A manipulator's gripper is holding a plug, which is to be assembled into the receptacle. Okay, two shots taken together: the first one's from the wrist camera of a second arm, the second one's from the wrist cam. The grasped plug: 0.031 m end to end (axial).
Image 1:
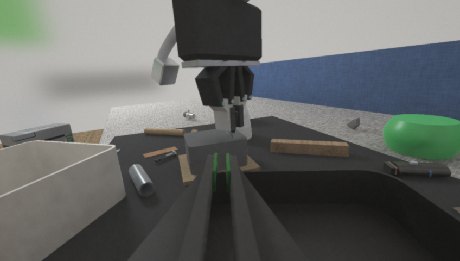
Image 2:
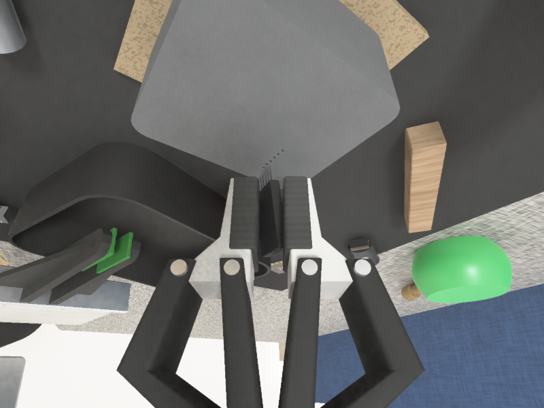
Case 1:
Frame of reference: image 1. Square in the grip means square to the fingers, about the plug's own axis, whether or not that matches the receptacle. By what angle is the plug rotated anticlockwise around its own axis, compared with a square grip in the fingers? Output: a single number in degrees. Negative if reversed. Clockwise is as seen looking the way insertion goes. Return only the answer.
-22
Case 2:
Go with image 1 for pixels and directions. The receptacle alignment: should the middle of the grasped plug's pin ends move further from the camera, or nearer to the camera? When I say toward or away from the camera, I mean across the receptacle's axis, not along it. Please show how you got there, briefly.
Image 1: tip at [229, 135], receptacle at [228, 137]
Image 2: tip at [264, 173], receptacle at [272, 159]
Let g be the gap along the axis, d the offset away from image 1's camera, and s the offset to the right in image 1
s ≈ 1.1 mm
In image 1 it looks 2.1 mm out along the axis: 0.95 g + 0.3 d = 2.1
In image 2 it looks -2.9 mm across the axis (right is positive): 0.78 d + 0.62 s = -2.9
Solving: g = 3.7 mm, d = -4.6 mm
=> further
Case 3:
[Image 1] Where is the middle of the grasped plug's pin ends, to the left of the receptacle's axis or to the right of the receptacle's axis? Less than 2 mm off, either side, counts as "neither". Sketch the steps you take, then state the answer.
Tip at [229, 135], receptacle at [228, 137]
Gap along the axis ≈ 3.6 mm
Pushed straight in, it lands at [229, 138]
Its miss has a component of 0.9 px to the right
Scale that way ≈ 0.83 px/mm
Offset = 0.9 / 0.83 = 1.1 mm
=> neither
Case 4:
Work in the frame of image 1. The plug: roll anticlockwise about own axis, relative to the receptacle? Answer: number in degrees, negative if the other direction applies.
14
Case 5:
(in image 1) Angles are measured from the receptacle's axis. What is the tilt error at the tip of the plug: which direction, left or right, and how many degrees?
Left, 13°
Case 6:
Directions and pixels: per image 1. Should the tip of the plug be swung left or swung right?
It should be swung right.
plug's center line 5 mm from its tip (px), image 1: [229, 131]
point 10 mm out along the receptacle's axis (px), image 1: [227, 129]
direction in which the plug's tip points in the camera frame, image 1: [-0.17, 0.94, 0.29]
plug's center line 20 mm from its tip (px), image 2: [270, 222]
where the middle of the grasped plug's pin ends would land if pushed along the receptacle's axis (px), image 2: [264, 165]
